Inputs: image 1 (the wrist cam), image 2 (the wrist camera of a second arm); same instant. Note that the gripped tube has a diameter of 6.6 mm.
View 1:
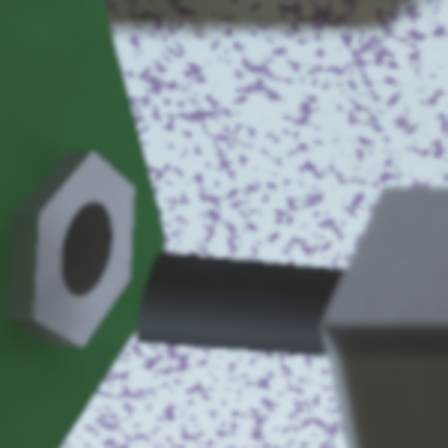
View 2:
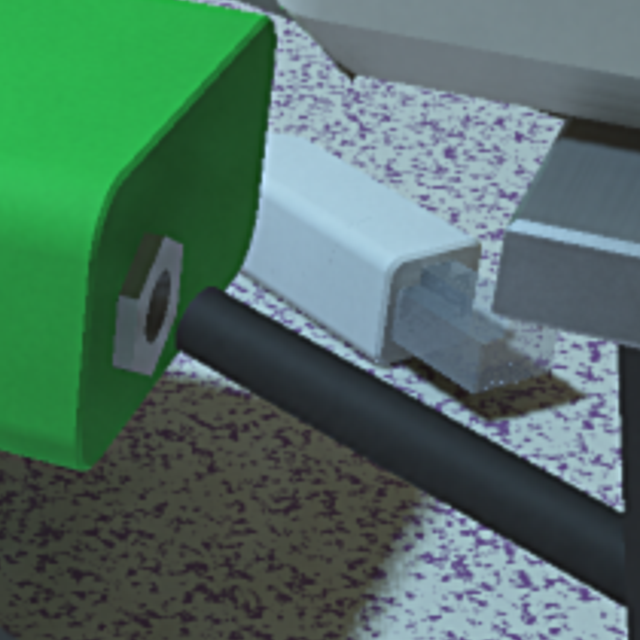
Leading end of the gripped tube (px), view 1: [149, 296]
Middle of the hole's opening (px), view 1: [87, 248]
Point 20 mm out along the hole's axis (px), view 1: [355, 248]
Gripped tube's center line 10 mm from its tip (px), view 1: [290, 308]
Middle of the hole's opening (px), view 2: [158, 307]
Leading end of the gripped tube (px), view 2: [197, 318]
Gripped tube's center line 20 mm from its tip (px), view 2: [388, 427]
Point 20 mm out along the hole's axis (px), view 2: [374, 357]
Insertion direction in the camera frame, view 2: [-0.90, -0.22, 0.38]
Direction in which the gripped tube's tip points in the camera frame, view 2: [-0.73, -0.46, 0.51]
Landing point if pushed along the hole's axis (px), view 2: [147, 307]
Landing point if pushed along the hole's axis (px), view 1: [88, 296]
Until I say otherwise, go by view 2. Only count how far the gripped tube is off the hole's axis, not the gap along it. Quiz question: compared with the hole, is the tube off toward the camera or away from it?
Toward it
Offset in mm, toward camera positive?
3.6 mm
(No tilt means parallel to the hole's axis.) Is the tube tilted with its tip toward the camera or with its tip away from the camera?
It's tilted 10° with its tip away from the camera.
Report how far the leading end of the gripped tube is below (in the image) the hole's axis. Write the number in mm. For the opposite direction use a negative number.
0.2
